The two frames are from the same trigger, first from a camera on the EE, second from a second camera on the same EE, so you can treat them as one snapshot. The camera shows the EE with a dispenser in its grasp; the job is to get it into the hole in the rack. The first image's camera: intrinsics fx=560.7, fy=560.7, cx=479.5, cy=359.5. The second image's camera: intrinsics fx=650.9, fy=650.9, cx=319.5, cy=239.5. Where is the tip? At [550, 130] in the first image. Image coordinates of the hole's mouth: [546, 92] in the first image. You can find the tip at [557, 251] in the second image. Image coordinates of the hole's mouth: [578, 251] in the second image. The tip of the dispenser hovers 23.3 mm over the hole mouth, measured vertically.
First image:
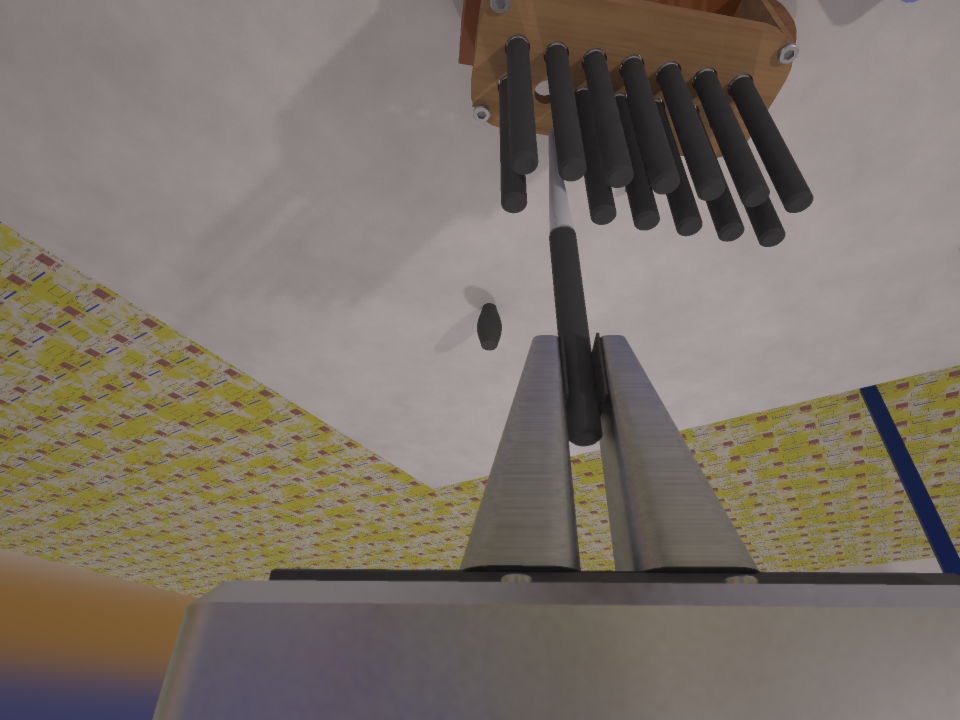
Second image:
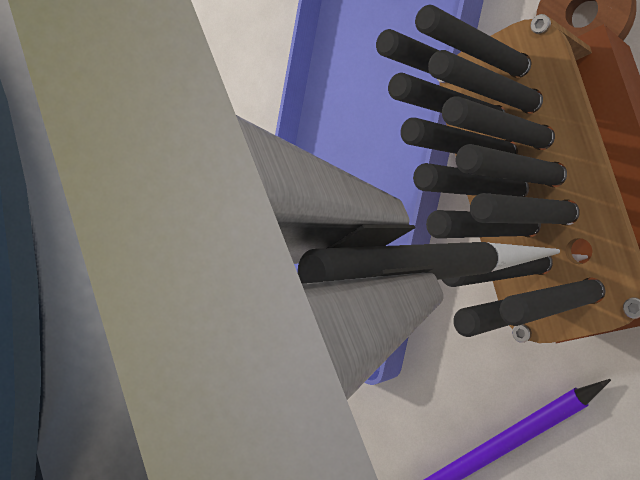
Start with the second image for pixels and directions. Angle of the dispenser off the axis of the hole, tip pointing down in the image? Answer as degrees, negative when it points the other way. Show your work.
Tip at [557, 251]
50 mm back along its center line: [490, 257]
If it were straight, that would be at [490, 257]
The difference has a component of 0.0 px down in the image
At about 4.0 px/mm, that's 0.0 / 4.0 = 0.0 mm
Its rear end leans asin(0.0 / 50) = 0° that way
=> 0
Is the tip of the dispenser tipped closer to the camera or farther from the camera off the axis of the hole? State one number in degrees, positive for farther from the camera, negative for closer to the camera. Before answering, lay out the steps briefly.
Tip at [557, 251]
50 mm back along its center line: [490, 257]
If it were straight, that would be at [490, 257]
The difference has a component of 0.0 px closer to the camera
At about 3.76 px/mm, that's 0.0 / 3.76 = 0.0 mm
Its rear end leans asin(0.0 / 50) = 0° that way
=> 0
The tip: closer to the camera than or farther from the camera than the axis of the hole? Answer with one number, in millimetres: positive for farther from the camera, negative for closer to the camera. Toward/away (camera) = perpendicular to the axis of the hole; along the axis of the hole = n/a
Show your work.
The second image: tip at [557, 251], hole at [578, 251]
The first image: tip at [550, 130], hole at [546, 92]
Let g be the gap along the axis, d the offset away from the second image's camera, and s the offset downward in the second image
s ≈ -0.6 mm
In the second image it looks 6.1 mm out along the axis: 0.29 g + 0.96 d = 6.1
In the first image it looks 12.1 mm out along the axis: 0.48 g - 0.74 d - 0.46 s = 12.1
Solving: g = 23.5 mm, d = -0.7 mm
=> -0.7
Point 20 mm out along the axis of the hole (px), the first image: [549, 122]
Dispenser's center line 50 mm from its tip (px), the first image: [561, 226]
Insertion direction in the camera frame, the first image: [0.01, -0.81, 0.59]
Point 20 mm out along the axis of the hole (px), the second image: [558, 253]
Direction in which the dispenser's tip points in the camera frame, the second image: [0.62, -0.02, 0.78]
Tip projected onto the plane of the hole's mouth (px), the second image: [581, 249]
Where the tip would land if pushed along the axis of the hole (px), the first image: [546, 94]
